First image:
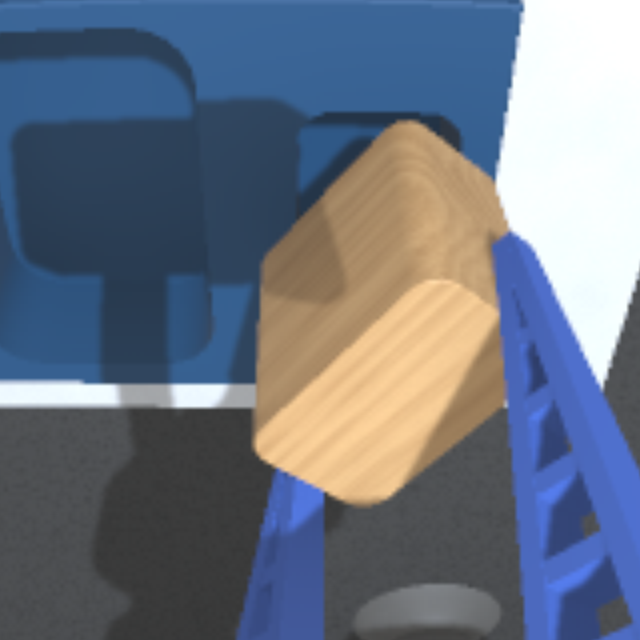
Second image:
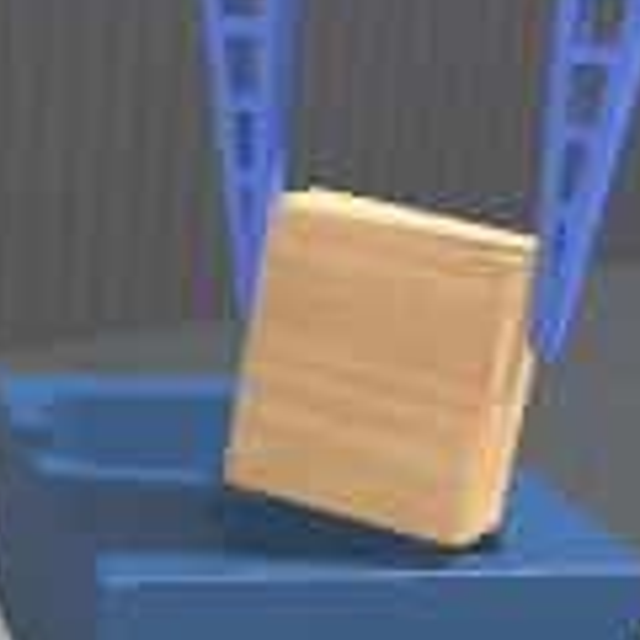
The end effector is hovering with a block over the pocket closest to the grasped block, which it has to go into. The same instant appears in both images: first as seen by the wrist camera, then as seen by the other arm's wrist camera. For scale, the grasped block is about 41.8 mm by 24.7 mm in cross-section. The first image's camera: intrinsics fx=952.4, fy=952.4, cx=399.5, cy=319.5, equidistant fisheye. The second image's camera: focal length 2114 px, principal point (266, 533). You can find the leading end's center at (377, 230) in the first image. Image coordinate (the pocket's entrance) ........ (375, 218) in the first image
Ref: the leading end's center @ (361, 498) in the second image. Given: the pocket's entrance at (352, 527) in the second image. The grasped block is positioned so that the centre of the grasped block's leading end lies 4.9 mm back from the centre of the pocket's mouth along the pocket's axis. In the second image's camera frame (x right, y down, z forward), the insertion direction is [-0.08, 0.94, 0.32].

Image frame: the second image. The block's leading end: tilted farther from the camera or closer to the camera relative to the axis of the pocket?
Closer
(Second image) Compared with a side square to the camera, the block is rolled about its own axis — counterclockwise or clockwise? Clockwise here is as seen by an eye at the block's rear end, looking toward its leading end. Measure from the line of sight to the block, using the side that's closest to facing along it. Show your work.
Across its leading end, its midline runs from (243, 465) to (484, 533)
Square to the camera, that would run from (234, 473) to (489, 523)
So it's rolled about 17° clockwise
=> Clockwise
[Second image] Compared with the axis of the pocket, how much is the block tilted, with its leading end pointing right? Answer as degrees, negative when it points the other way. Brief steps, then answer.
Leading end at (361, 498)
30 mm back along its center line: (397, 317)
If it were straight, that would be at (380, 316)
The difference has a component of 17.3 px right
At about 6.39 px/mm, that's 17.3 / 6.39 = 2.7 mm
Its rear end leans asin(2.7 / 30) = 5° that way, so its leading end points left
=> -5
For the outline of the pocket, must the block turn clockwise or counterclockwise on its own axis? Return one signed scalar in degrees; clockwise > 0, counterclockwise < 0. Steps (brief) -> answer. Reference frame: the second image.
Across its leading end, its midline runs from (243, 465) to (484, 533)
Matched to the pocket, that would run from (238, 488) to (480, 509)
So it's rolled about 38° clockwise
=> -38
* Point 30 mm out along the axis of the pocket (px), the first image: (385, 334)
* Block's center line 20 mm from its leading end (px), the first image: (385, 298)
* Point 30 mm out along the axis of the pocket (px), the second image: (370, 346)
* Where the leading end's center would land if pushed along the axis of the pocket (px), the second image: (358, 527)
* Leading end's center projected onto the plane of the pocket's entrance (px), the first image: (375, 213)
